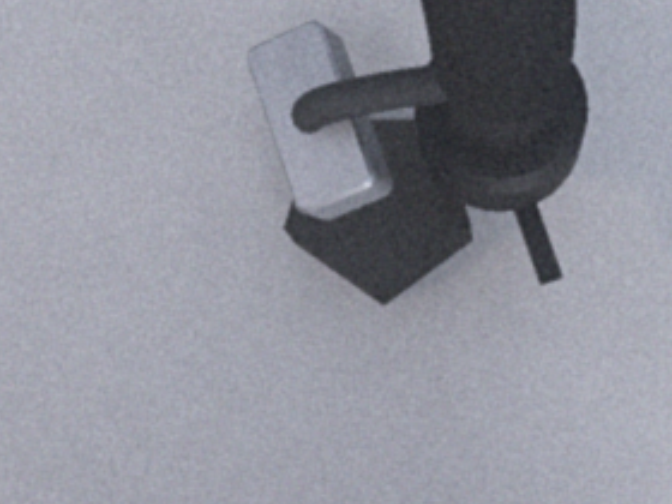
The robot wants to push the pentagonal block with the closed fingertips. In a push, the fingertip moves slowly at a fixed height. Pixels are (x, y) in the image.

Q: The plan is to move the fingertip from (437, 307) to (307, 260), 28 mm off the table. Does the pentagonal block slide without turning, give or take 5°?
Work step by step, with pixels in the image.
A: In the image, it goes mostly left.
The center of mass is at (380, 205). Projected to the push's height, it's at (378, 201).
The push's line passes below the center of mass.
Pushing left, below the center of mass, turns it clockwise.
Answer: No
